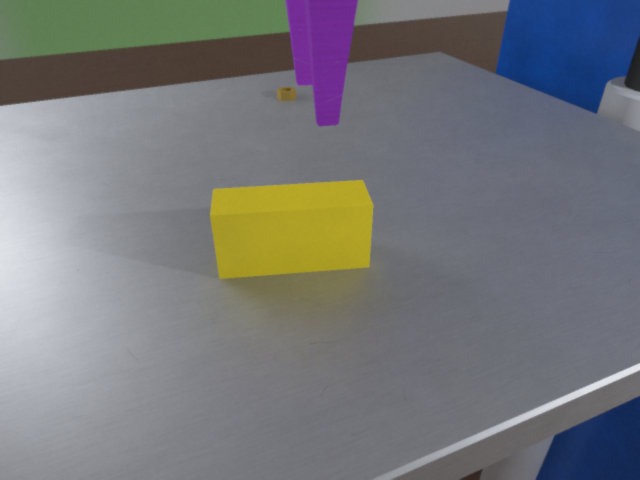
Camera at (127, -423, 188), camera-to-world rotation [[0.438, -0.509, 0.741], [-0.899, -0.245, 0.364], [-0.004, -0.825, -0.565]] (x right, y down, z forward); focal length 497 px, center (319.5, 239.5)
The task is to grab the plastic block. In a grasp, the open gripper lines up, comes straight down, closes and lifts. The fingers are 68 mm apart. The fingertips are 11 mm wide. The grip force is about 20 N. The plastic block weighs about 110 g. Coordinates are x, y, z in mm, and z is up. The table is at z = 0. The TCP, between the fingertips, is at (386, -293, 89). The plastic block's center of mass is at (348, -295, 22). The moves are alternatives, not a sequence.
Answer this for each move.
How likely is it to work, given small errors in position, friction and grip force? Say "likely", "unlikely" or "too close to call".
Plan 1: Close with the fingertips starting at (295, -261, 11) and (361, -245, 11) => too close to call
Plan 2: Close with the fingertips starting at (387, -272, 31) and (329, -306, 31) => likely
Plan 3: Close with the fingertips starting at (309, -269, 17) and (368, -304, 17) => unlikely
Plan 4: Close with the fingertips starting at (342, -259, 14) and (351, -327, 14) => unlikely
